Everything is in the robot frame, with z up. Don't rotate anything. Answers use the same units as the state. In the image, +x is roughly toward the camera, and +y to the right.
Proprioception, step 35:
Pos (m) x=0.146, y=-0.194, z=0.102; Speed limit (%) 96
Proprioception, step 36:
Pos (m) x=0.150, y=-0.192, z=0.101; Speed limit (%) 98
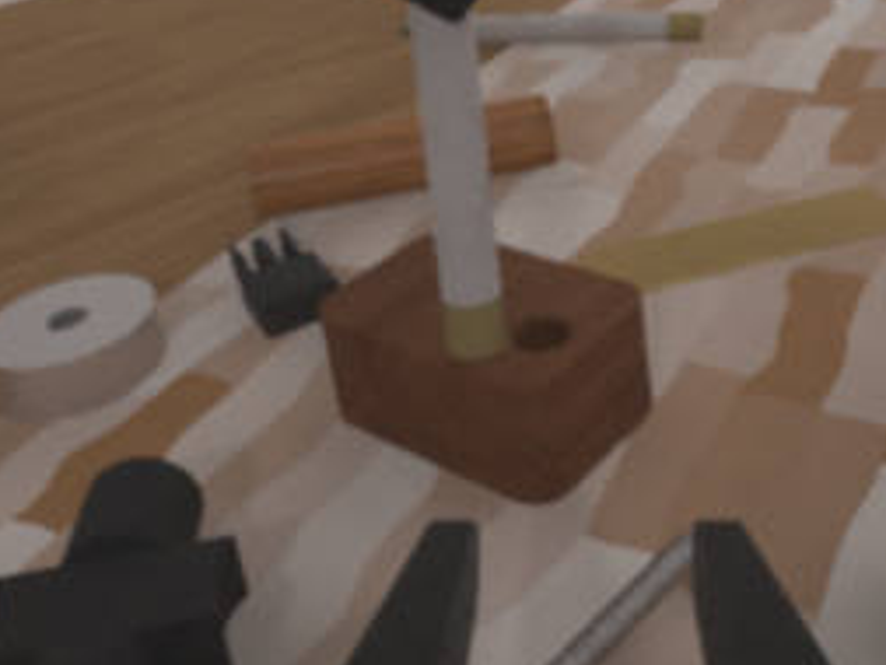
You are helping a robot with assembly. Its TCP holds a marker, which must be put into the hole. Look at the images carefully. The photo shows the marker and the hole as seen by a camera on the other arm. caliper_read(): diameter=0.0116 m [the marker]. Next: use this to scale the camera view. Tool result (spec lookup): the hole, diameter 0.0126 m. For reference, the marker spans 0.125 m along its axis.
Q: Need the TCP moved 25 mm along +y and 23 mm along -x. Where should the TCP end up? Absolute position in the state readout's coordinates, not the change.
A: x=0.127, y=-0.167, z=0.101
